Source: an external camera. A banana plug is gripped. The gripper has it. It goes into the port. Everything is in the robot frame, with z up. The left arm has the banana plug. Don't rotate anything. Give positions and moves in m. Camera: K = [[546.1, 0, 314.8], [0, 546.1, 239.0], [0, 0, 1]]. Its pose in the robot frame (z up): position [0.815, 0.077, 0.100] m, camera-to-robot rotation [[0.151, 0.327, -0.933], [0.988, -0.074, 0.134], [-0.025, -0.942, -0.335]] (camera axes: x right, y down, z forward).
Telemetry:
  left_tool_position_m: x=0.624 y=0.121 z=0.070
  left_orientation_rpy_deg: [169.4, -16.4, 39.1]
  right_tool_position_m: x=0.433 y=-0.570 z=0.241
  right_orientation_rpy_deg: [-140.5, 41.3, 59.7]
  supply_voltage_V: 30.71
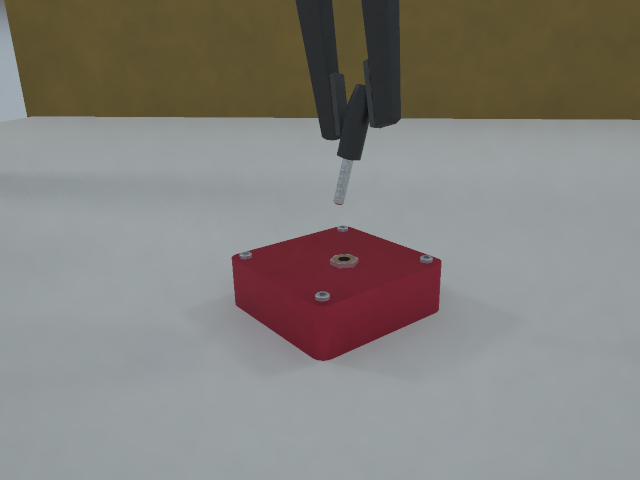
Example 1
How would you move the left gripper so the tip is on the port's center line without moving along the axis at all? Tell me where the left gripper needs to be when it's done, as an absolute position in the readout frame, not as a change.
x=0.626 y=0.123 z=0.070
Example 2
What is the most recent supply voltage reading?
30.71 V
